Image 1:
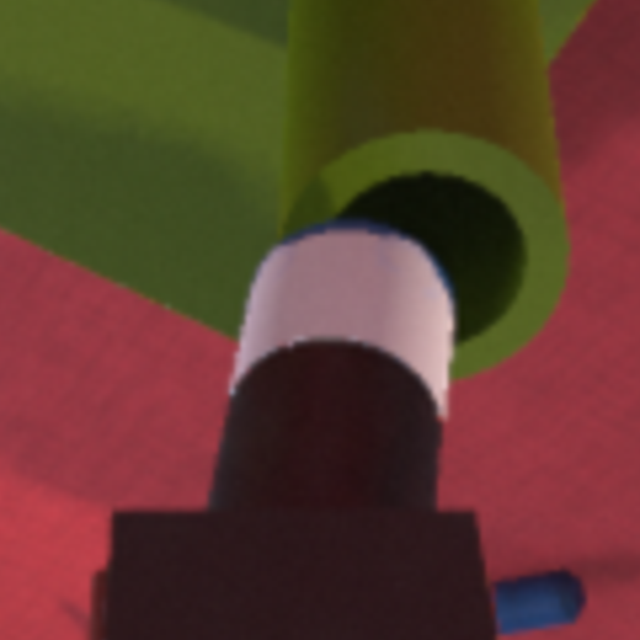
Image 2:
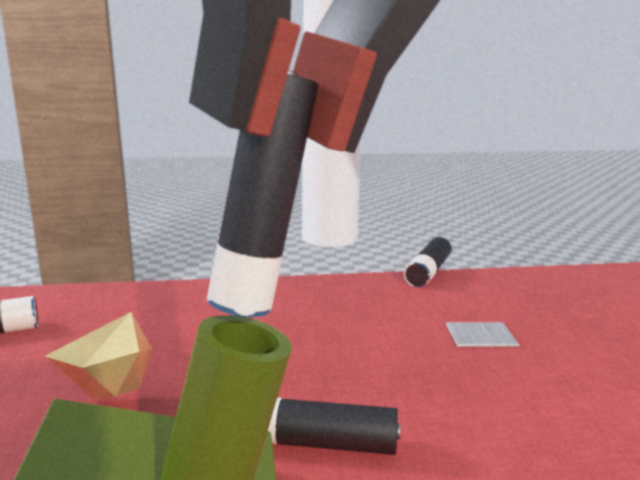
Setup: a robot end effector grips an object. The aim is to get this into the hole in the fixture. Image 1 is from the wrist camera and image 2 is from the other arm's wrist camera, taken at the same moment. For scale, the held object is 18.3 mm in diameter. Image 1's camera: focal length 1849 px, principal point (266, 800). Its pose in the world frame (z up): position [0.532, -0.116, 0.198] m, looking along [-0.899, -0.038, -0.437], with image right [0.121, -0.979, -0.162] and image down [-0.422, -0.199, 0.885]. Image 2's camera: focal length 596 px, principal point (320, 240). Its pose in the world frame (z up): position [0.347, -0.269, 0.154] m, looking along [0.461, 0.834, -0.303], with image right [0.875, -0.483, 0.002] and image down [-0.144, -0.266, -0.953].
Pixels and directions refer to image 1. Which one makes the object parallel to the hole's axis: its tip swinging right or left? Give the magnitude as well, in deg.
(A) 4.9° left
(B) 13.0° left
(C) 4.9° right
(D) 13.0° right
A

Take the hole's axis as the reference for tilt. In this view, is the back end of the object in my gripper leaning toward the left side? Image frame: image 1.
Yes

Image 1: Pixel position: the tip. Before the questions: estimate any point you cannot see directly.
(351, 307)

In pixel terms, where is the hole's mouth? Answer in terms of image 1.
(422, 265)

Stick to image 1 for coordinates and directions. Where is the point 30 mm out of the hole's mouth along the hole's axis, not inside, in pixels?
(430, 477)

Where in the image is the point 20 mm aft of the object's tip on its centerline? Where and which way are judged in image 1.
(330, 449)

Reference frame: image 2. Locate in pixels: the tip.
(238, 305)

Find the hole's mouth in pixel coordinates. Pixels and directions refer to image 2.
(245, 336)

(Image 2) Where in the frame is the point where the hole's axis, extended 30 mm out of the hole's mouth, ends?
(272, 237)

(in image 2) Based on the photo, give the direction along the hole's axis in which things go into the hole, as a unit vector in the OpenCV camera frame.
[-0.27, 0.93, 0.25]

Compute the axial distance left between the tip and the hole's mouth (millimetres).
6.4 mm

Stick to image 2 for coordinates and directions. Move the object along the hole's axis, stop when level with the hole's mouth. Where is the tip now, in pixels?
(233, 325)

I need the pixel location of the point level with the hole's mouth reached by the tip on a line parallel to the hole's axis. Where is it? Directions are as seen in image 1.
(351, 266)

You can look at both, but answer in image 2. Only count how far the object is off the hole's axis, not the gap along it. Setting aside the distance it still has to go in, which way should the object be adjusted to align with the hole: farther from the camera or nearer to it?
Nearer

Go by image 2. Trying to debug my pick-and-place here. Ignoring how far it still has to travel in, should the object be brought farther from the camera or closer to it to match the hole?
Closer
